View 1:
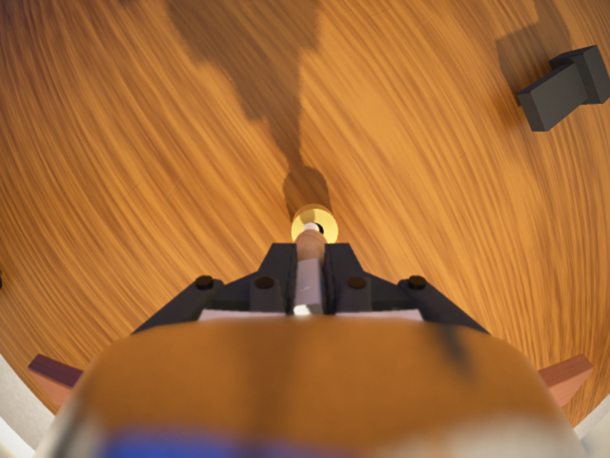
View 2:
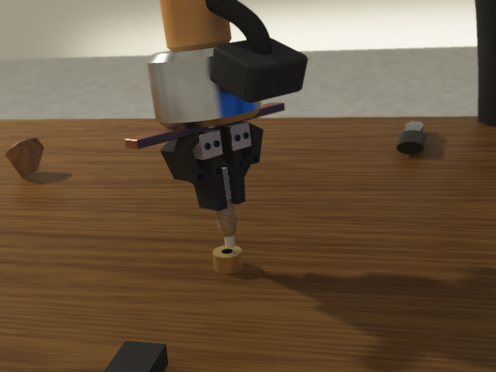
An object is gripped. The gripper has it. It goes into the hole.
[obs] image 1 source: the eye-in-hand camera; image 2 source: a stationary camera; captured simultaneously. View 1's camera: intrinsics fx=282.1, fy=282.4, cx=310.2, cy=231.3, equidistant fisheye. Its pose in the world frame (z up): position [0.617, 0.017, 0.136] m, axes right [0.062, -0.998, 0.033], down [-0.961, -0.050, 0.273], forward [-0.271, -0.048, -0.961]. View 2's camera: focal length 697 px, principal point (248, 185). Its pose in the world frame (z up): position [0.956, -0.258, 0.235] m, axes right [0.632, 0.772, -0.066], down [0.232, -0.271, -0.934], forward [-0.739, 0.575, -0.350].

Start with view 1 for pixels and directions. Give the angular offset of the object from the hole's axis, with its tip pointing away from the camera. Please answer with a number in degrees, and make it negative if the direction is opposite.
-7
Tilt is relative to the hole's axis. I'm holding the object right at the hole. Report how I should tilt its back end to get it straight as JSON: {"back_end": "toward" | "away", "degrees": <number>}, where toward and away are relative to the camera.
{"back_end": "toward", "degrees": 7}
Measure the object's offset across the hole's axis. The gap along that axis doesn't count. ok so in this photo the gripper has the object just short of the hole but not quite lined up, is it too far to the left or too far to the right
too far to the left
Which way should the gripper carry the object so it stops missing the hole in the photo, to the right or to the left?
It should carry it to the right.
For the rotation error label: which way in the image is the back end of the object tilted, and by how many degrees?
Left, 3°
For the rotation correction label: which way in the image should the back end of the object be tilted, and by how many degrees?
Right, 3°
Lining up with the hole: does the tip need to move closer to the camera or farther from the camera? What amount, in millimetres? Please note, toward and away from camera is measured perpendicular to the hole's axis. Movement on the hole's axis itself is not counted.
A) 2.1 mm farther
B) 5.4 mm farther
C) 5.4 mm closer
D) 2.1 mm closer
A
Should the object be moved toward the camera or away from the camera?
away from the camera
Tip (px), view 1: (310, 229)
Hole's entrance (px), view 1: (314, 231)
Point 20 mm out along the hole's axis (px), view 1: (317, 246)
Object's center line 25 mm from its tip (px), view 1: (310, 257)
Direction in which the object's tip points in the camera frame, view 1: [0.00, -0.39, 0.92]
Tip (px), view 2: (230, 246)
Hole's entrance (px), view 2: (227, 251)
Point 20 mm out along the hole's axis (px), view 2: (225, 226)
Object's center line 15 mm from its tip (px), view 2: (227, 227)
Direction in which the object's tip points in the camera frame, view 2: [0.13, 0.96, 0.24]
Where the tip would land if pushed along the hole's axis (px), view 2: (230, 251)
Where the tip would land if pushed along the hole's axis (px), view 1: (310, 227)
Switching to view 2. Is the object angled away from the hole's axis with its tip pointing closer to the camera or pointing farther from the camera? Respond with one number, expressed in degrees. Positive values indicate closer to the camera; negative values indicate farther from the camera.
7
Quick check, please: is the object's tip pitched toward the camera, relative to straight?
Yes
